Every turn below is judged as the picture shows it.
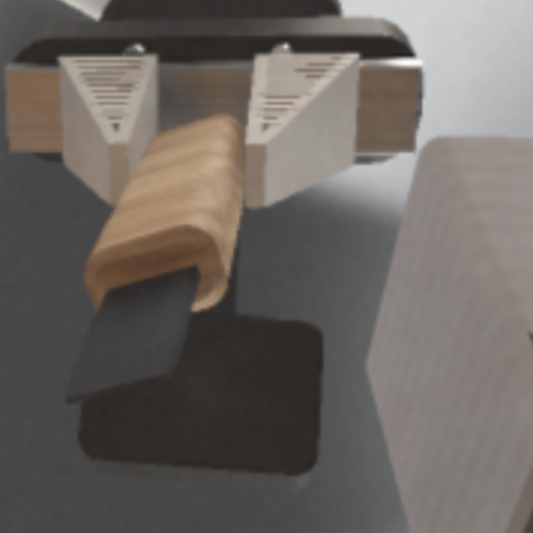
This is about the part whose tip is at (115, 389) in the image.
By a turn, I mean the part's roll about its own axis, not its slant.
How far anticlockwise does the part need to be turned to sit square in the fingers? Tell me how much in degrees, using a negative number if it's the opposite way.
-18

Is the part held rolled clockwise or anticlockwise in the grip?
Anticlockwise
